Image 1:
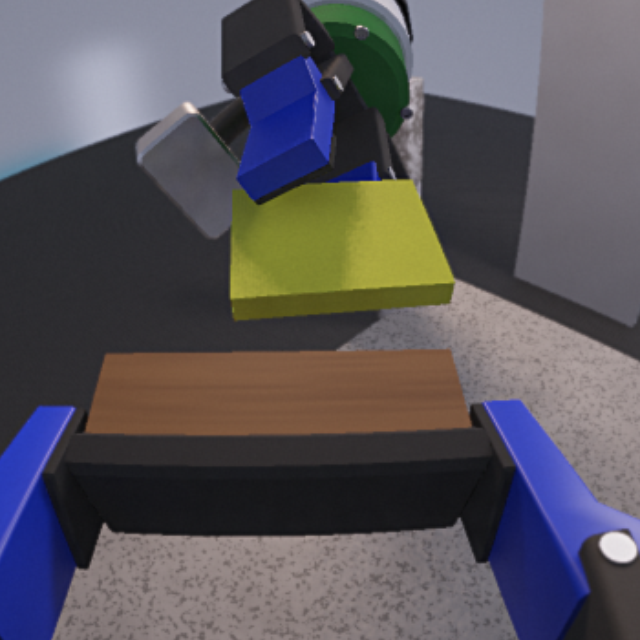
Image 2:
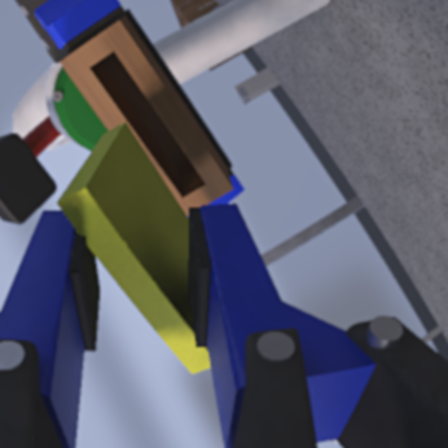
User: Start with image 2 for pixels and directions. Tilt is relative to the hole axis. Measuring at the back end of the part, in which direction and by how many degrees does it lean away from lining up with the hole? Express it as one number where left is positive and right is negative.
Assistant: +4°
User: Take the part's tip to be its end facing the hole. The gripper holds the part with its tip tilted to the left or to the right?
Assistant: The tip is tilted to the right.
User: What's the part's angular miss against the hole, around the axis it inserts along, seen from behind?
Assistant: 2 degrees clockwise
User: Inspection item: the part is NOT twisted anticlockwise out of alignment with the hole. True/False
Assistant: True
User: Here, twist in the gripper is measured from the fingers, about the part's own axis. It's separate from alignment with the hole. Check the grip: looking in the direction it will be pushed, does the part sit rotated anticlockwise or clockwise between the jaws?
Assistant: It sits rotated anticlockwise between the jaws.
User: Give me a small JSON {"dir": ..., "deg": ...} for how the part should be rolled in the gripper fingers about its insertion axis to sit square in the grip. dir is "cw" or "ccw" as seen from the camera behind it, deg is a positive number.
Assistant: {"dir": "cw", "deg": 30}
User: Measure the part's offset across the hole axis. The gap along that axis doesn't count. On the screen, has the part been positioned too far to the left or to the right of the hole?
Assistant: It has been positioned too far to the right.
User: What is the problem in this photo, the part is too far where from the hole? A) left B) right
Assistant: B
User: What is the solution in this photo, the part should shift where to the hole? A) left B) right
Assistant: A
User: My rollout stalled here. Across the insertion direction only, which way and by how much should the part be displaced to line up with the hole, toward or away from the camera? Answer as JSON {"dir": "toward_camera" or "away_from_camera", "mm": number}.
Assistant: {"dir": "toward_camera", "mm": 12.9}
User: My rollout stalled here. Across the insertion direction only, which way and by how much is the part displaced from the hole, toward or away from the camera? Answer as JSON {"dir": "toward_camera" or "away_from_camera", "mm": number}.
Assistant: {"dir": "away_from_camera", "mm": 12.9}
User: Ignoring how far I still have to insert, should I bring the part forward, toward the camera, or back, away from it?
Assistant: I should bring it forward.
